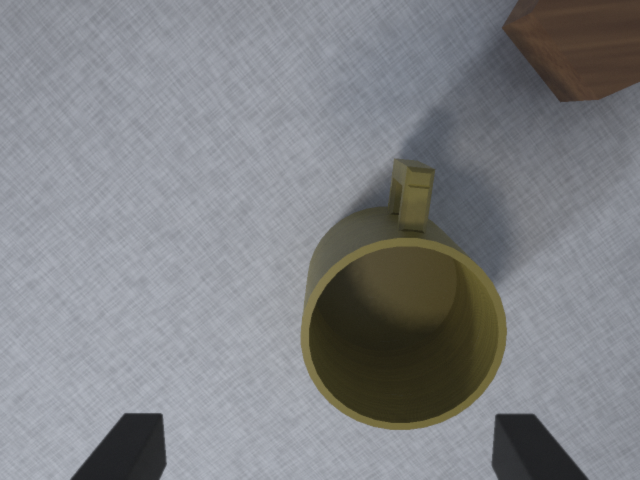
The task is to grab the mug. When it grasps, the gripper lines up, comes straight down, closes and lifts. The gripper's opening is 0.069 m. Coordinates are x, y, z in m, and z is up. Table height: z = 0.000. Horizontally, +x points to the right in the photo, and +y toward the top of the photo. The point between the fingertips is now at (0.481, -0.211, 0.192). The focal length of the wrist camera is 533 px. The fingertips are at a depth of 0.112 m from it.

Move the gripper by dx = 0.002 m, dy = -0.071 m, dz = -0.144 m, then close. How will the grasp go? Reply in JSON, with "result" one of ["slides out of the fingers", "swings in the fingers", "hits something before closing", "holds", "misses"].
{"result": "hits something before closing"}

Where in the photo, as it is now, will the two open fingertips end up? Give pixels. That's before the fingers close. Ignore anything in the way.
(262, 396) and (399, 397)

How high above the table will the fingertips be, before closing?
0.048 m
